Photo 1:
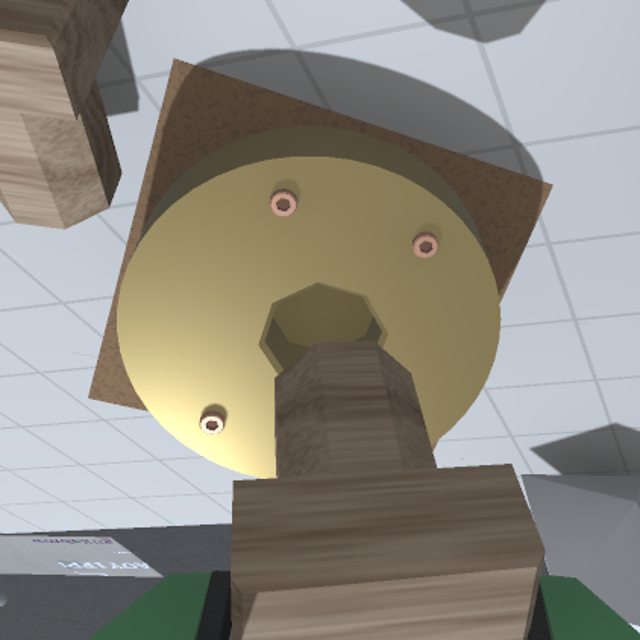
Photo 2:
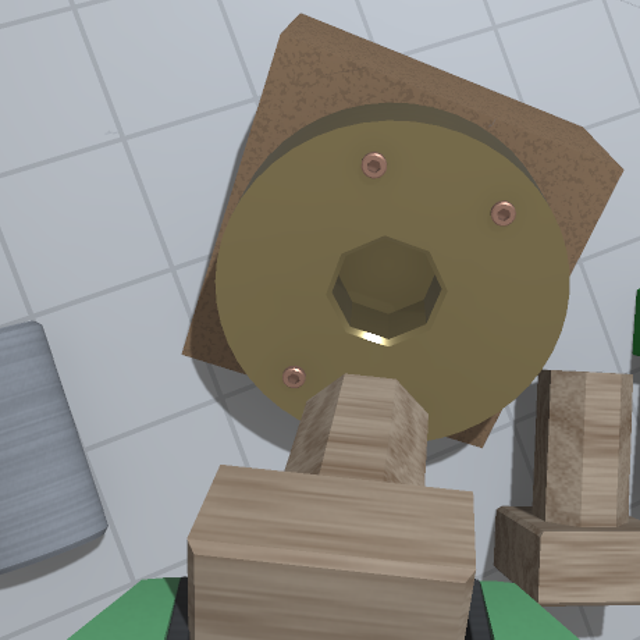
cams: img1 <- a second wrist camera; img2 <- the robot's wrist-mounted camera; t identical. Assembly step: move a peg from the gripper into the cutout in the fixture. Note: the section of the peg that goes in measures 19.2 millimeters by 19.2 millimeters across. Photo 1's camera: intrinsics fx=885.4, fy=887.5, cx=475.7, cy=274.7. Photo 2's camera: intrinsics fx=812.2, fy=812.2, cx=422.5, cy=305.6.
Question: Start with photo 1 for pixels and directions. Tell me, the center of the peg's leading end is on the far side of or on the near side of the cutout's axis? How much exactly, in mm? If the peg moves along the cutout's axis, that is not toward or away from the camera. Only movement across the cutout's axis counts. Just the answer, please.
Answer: near side, 9.4 mm
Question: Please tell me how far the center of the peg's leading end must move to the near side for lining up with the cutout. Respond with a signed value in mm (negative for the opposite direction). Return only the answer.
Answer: -9.4
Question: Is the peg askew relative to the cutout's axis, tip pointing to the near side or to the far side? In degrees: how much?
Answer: near side, 1°
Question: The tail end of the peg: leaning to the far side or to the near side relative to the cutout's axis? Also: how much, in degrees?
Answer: far side, 1°
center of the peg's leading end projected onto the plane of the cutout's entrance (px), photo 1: (340,292)
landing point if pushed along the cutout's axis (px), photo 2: (369,336)
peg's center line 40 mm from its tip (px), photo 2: (331,619)
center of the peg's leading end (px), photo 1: (343,398)
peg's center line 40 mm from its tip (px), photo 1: (377,624)
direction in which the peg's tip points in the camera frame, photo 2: [0.03, -0.40, 0.91]
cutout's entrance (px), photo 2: (386,292)
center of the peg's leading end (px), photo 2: (365,429)
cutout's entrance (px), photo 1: (323,339)
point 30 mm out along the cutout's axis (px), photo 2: (386,371)
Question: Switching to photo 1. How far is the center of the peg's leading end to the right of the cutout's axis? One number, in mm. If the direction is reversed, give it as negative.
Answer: 2.9
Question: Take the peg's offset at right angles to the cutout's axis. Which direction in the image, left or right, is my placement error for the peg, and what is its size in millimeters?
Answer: Right, 2.9 mm
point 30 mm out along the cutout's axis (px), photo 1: (323,443)
